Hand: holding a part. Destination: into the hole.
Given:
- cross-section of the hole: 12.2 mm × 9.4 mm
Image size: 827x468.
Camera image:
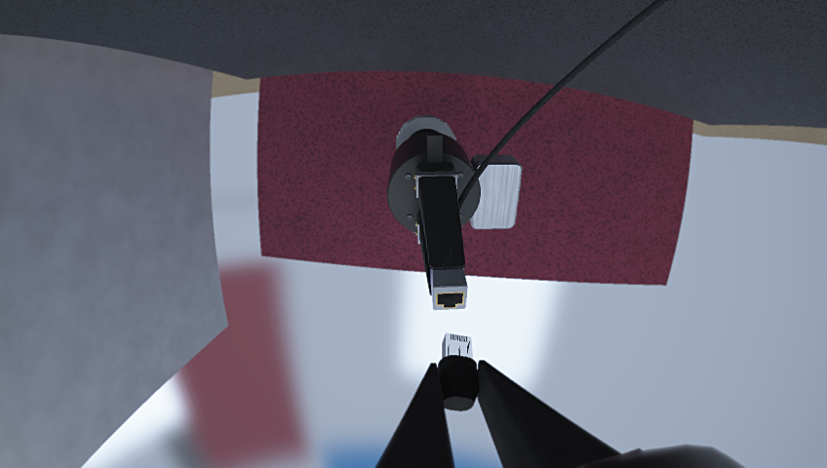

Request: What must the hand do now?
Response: Swing the part's rear end 4° to the right and 6° further from the camera, pivoting on its tip. Twist it 13° anticlockwise, as seen from its rear end. Move the part 5.2 mm nearer to the camera. Then guide it straight in.
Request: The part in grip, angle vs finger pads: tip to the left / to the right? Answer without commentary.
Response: right
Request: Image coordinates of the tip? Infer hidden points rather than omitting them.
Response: [456, 339]
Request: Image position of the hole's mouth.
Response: [450, 298]
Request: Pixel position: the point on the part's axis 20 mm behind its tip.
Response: [457, 374]
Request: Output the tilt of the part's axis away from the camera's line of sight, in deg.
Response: 45
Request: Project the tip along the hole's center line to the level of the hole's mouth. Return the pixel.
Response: [451, 306]
